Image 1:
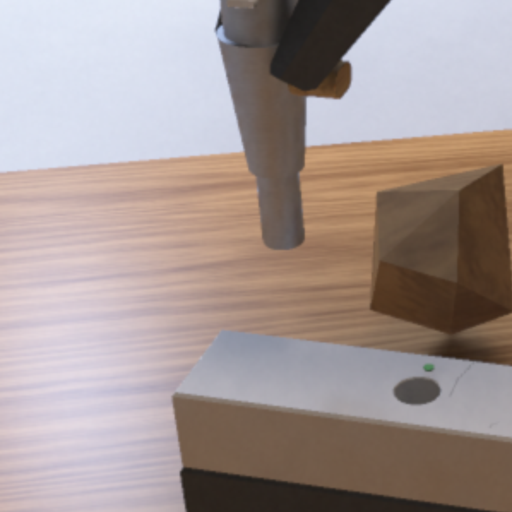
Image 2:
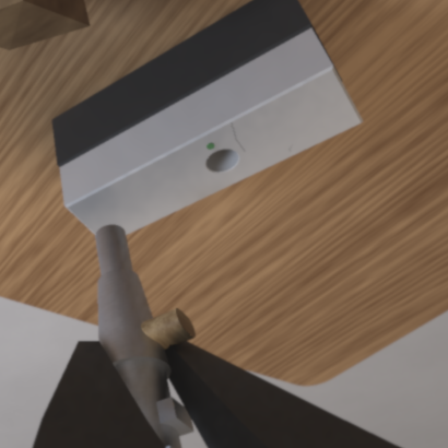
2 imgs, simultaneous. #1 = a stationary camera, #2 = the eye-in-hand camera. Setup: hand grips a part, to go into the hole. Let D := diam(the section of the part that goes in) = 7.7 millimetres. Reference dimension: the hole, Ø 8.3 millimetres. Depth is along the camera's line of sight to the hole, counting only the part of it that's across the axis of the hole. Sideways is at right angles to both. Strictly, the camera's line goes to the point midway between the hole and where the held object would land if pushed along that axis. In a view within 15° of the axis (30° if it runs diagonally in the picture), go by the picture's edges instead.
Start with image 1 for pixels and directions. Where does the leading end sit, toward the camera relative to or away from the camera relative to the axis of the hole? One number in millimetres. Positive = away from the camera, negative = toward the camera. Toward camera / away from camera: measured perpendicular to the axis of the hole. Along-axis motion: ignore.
23.8
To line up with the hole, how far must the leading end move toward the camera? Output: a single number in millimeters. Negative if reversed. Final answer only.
23.8
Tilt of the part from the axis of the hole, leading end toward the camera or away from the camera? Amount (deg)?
0°
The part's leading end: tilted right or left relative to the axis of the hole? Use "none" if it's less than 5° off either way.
none
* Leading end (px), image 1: [284, 240]
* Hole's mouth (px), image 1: [417, 390]
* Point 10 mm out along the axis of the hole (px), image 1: [415, 344]
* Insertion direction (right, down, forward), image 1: [-0.01, 0.85, 0.52]
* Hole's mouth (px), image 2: [222, 161]
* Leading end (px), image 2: [110, 234]
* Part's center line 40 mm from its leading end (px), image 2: [134, 372]
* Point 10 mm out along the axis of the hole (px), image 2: [231, 187]
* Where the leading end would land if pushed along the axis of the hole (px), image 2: [100, 180]
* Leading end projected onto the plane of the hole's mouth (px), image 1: [293, 329]
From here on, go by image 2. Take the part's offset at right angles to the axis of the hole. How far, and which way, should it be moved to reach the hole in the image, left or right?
32.0 mm right
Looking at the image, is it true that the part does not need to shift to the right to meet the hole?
No
